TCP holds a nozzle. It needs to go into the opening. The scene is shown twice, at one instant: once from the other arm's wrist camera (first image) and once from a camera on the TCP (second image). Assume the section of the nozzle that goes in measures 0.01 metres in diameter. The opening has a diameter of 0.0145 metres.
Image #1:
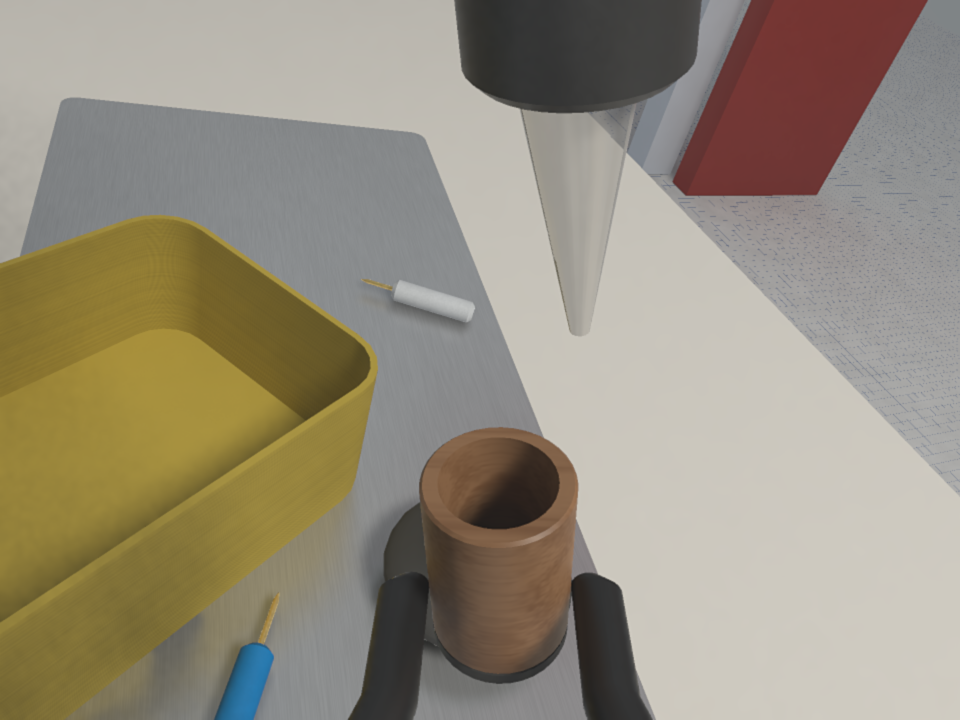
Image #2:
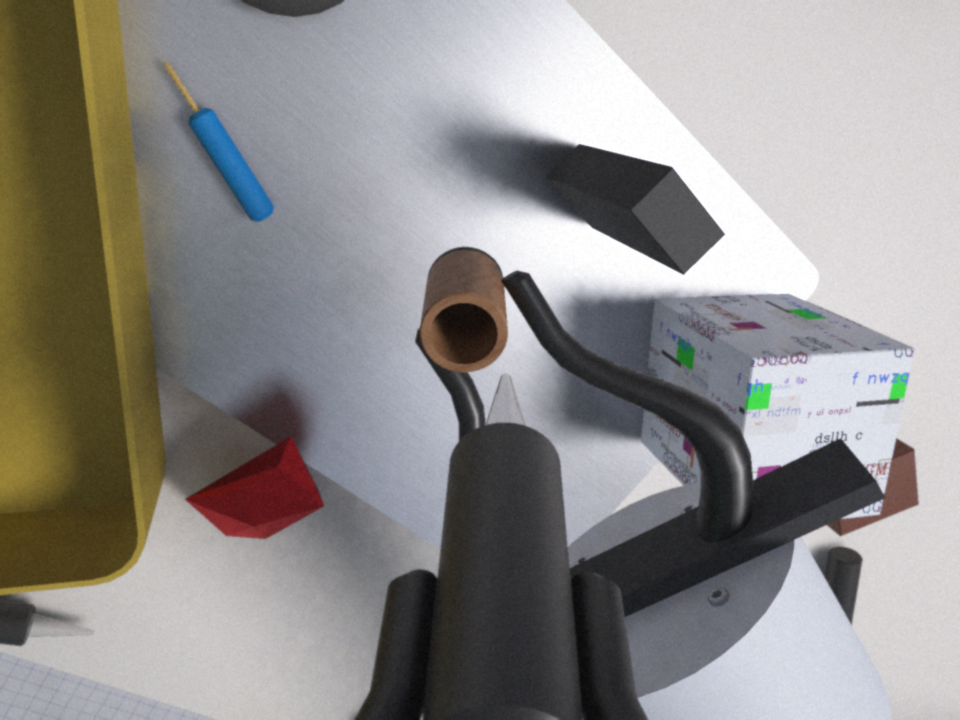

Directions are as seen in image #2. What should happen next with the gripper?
Tilt the nozzle's rear end 2° right and 4° to the near side, pivoting on its tip. Move the nozzle 0.81 cm left and 0.22 cm to the far side. Then guide it straight in.
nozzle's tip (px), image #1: [579, 329]
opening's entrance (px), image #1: [498, 480]
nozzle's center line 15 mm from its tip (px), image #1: [578, 193]
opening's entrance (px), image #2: [463, 334]
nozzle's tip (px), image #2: [505, 378]
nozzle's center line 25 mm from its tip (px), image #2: [504, 461]
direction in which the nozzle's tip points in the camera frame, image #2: [0.03, -0.51, 0.86]
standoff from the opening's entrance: 2.43 cm
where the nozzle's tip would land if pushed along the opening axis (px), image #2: [502, 323]
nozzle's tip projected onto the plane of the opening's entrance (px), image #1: [568, 495]
